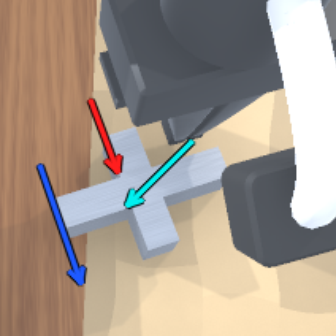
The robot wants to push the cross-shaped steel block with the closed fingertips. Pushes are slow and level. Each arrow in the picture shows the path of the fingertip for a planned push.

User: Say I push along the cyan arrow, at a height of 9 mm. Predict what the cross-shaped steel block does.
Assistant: It slides along with almost no turn.
